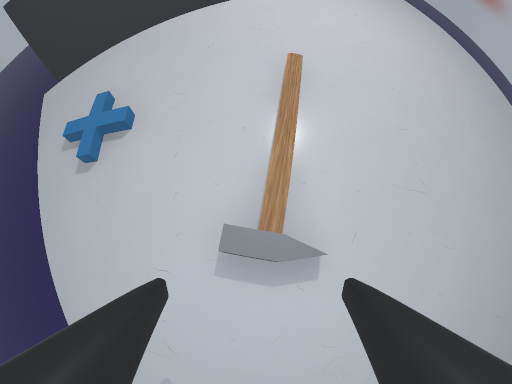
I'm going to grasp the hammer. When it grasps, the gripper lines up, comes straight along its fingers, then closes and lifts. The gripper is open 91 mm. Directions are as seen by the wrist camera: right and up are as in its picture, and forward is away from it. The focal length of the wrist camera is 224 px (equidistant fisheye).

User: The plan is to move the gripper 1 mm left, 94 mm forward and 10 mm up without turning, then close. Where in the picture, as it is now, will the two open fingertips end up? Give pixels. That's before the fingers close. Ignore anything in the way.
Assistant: (204, 235) and (304, 235)

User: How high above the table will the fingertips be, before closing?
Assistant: 9 mm

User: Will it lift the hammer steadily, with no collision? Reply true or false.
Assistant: false

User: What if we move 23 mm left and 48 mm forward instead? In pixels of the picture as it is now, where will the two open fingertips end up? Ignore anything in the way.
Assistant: (162, 259) and (288, 263)

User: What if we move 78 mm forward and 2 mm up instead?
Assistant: (201, 249) and (309, 249)

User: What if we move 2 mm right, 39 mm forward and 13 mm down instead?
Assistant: (191, 282) and (323, 282)

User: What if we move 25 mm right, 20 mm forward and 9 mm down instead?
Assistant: (220, 291) and (366, 283)

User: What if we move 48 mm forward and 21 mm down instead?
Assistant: (193, 288) and (317, 288)

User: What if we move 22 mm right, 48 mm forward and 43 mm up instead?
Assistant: (221, 201) and (350, 201)

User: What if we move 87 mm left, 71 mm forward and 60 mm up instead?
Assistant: (109, 180) and (203, 179)
